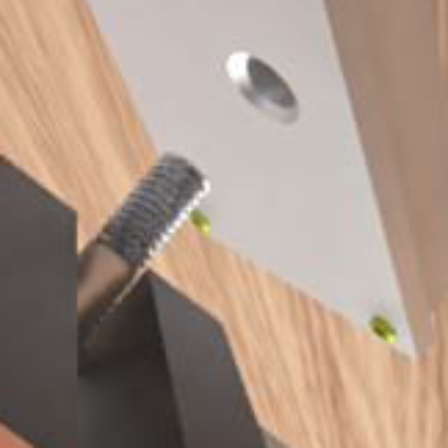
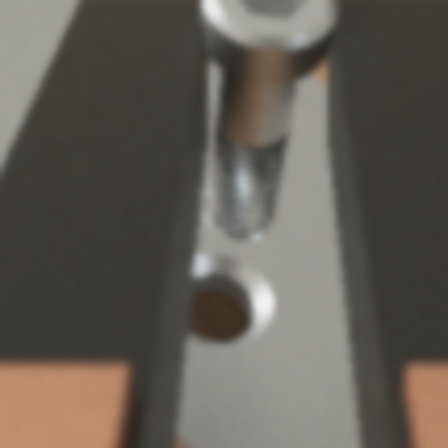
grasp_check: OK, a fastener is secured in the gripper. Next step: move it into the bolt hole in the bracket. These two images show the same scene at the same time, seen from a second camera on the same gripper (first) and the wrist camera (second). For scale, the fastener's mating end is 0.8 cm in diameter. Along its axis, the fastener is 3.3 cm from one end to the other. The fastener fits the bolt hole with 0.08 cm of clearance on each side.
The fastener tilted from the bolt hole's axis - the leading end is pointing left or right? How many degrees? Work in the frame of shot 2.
right, 5°
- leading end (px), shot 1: [186, 170]
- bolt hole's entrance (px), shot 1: [263, 89]
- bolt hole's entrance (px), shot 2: [219, 299]
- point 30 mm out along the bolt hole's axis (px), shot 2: [271, 129]
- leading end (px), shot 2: [239, 213]
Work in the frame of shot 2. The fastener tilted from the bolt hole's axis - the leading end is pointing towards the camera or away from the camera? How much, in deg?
away, 3°
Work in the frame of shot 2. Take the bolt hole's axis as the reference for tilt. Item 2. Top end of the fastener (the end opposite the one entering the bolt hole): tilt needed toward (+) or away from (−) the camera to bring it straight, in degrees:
-3°
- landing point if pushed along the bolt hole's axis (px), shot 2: [212, 301]
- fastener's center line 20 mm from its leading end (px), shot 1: [92, 282]
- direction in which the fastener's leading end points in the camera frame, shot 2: [-0.10, 0.77, 0.64]
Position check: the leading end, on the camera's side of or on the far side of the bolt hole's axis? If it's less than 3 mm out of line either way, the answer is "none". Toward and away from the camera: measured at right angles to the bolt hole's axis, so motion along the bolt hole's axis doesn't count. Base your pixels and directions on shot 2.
none
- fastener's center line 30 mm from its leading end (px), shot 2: [267, 19]
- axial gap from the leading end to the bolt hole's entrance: 16.5 mm
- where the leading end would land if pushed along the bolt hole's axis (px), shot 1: [268, 92]
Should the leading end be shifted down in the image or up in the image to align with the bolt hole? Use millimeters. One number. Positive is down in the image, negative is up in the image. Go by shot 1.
-0.8
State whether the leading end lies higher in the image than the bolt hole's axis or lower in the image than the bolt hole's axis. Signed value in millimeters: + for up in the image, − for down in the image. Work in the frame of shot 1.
-0.8
